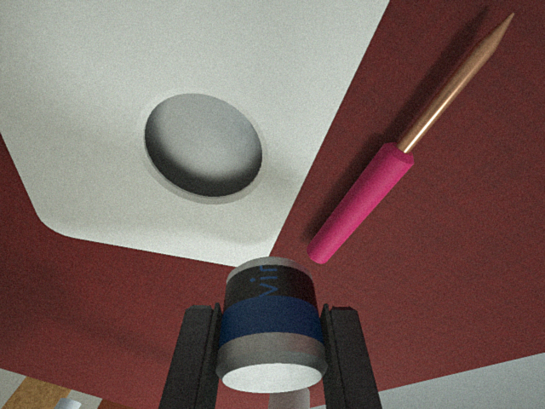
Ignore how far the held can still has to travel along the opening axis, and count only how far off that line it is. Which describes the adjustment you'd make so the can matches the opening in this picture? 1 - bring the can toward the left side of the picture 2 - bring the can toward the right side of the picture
1
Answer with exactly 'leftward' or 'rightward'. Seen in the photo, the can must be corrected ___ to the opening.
leftward
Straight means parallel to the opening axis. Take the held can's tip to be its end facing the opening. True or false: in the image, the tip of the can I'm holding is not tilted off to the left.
False
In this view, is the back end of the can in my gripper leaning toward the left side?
No
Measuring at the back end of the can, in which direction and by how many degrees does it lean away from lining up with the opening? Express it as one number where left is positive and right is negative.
-2.1°
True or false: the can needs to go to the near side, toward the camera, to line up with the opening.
True
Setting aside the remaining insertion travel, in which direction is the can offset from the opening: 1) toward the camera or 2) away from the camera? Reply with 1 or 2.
2
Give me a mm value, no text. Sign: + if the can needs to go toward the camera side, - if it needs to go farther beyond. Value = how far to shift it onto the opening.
29.8
